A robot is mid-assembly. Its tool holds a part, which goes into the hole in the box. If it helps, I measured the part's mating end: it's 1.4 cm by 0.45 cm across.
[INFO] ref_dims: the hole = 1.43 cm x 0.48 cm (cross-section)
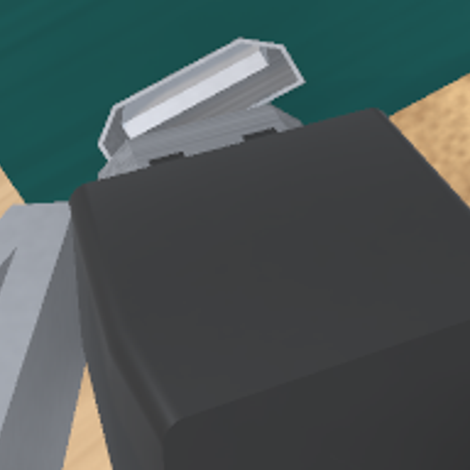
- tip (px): [201, 151]
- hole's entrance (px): [194, 101]
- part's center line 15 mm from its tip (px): [268, 277]
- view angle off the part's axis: 30°
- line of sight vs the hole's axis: 33°
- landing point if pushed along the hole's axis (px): [201, 109]
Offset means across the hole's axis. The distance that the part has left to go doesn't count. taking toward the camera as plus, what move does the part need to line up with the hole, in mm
+0.7 mm
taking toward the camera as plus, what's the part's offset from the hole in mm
-0.7 mm
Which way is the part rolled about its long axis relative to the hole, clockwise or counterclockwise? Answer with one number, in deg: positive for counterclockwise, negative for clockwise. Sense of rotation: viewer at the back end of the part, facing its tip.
-25
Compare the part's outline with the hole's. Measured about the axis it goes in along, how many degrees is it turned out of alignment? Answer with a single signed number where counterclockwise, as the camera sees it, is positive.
-25 degrees
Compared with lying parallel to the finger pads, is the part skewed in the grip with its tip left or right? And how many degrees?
21° left
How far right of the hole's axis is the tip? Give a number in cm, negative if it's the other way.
+0.05
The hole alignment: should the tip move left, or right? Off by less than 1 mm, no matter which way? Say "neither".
neither
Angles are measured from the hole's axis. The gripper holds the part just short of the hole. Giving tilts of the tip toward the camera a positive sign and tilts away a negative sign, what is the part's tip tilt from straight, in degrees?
-9°
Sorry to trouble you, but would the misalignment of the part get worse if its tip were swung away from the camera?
Yes
